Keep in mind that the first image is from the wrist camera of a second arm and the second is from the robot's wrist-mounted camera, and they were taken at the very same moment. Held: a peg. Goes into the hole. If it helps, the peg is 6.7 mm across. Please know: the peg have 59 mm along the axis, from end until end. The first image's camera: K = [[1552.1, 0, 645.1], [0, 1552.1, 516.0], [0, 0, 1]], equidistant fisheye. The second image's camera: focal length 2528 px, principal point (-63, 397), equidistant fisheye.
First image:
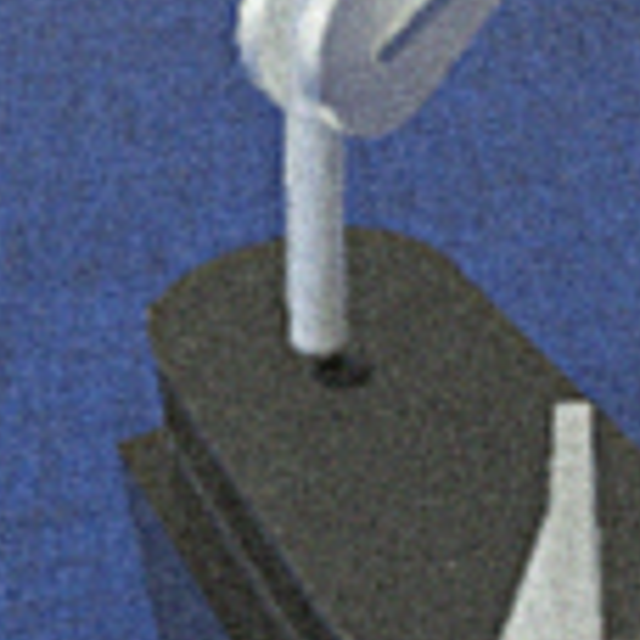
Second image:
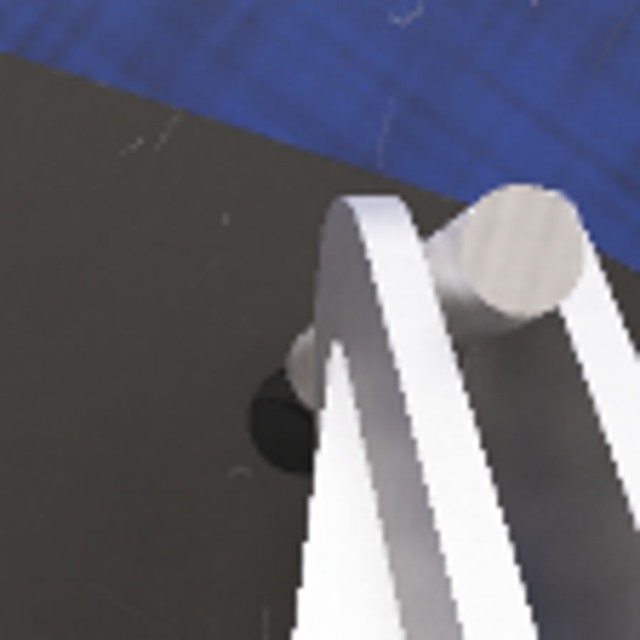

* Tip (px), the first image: (318, 337)
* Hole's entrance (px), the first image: (345, 371)
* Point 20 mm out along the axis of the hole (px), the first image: (335, 239)
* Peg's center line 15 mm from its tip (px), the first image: (316, 232)
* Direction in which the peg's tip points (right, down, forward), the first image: [-0.10, 0.78, 0.62]
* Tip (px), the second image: (332, 368)
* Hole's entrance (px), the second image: (302, 420)
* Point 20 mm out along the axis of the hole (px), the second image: (346, 374)
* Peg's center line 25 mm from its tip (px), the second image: (397, 328)
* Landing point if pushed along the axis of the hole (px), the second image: (319, 383)
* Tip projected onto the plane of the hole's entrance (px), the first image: (321, 377)
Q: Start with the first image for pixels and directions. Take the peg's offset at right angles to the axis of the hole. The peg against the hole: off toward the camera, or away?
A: toward the camera
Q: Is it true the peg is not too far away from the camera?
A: Yes
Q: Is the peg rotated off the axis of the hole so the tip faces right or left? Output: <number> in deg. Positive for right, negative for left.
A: -3.2
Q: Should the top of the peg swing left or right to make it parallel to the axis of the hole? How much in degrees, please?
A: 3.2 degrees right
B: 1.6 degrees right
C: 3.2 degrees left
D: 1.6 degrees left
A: C
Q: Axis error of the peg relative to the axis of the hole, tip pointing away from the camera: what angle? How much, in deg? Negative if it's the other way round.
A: -2.9
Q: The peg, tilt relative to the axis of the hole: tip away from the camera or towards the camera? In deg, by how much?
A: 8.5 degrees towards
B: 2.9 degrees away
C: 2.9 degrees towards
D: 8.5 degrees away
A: C
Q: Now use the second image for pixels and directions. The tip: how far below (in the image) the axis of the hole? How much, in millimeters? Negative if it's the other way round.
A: -2.9
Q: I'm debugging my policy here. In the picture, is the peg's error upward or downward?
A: Upward
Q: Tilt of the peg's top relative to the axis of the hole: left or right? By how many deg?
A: 0.2 degrees right
